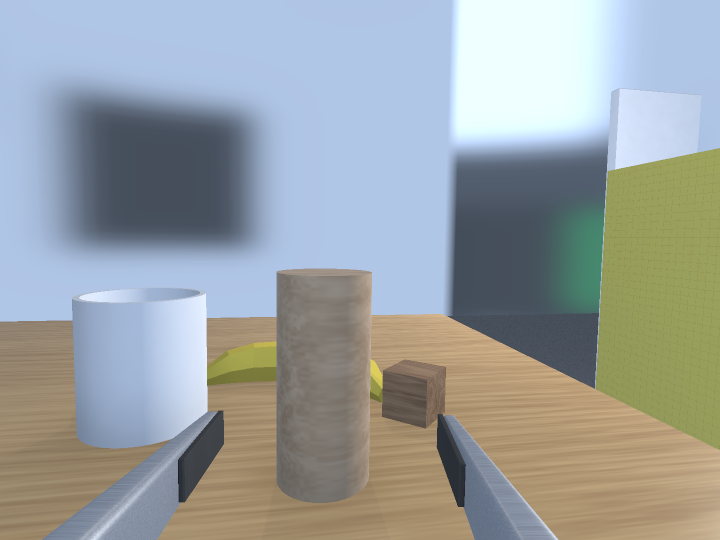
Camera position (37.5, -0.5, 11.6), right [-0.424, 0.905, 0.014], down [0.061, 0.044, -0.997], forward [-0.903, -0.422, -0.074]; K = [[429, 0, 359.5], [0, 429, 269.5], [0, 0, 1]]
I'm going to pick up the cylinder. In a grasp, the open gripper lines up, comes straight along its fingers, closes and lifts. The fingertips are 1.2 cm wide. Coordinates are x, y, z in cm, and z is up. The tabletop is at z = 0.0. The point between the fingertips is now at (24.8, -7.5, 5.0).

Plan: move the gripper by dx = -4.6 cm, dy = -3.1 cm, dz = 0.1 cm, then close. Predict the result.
It's held firmly, and lifts cleanly.

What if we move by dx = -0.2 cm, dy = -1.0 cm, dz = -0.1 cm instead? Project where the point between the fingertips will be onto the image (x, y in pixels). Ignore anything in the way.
(309, 424)

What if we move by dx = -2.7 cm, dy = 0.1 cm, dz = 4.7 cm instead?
(367, 286)

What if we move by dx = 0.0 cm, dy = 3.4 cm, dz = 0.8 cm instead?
(425, 426)

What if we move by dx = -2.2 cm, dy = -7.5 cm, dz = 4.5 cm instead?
(212, 282)

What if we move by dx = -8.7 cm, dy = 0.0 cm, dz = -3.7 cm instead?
(408, 432)

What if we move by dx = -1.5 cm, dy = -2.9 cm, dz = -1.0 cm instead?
(285, 423)

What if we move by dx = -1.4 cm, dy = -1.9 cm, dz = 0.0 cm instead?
(306, 405)
